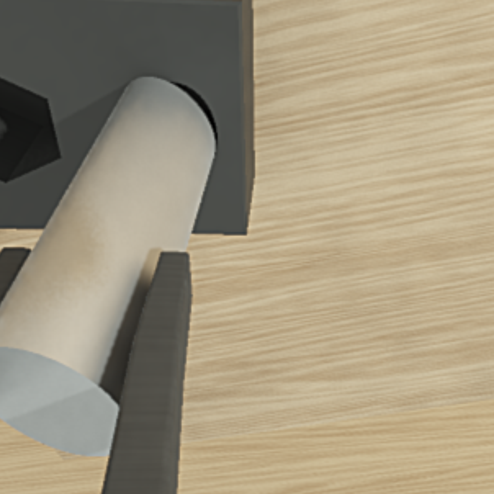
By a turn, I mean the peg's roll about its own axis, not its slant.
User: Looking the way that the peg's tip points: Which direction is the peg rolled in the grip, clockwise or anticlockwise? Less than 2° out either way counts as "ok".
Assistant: Anticlockwise

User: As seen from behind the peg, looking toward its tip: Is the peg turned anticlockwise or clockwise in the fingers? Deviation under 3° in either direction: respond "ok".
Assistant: Anticlockwise

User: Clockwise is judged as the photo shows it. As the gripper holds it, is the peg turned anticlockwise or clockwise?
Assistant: Anticlockwise

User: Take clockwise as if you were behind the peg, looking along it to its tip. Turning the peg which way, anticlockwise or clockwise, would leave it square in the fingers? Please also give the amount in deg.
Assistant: Clockwise, 25°
